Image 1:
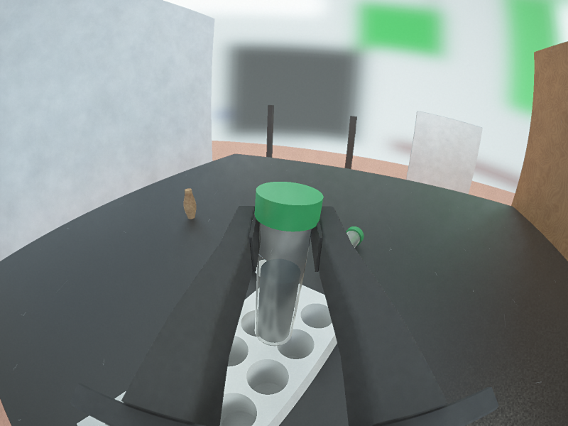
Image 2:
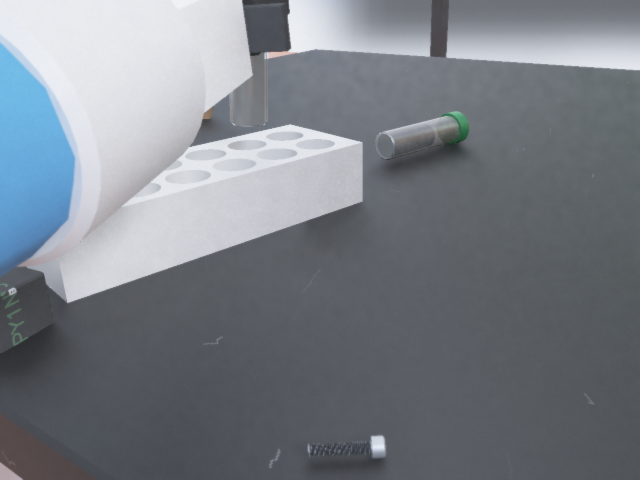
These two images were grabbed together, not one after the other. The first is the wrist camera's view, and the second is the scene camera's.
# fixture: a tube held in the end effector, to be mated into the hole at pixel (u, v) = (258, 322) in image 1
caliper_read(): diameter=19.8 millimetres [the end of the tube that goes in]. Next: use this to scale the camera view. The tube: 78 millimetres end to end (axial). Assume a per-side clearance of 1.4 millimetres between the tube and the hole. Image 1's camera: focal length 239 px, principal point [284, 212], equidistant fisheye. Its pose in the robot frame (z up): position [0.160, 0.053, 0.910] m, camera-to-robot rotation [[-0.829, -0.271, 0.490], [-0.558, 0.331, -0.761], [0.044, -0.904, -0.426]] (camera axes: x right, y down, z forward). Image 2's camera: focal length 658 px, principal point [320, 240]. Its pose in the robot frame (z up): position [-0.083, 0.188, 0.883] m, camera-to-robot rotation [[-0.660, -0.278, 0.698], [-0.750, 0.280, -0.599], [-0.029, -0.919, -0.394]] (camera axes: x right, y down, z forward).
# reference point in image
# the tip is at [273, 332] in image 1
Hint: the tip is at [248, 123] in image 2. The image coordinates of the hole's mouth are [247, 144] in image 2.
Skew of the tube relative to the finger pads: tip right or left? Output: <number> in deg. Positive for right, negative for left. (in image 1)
-6
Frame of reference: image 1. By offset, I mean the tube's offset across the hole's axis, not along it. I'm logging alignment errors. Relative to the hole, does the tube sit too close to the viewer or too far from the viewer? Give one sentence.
It sits too close to the viewer.
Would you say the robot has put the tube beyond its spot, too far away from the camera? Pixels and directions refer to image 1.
No
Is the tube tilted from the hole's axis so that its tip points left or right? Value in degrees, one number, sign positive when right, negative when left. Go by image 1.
-3
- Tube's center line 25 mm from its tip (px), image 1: [277, 300]
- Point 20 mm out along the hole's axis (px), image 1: [257, 301]
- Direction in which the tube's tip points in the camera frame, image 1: [-0.10, 0.91, 0.41]
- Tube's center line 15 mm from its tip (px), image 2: [248, 94]
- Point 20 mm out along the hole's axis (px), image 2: [244, 110]
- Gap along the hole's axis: 18 mm
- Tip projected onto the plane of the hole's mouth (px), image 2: [251, 155]
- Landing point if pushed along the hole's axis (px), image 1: [272, 349]
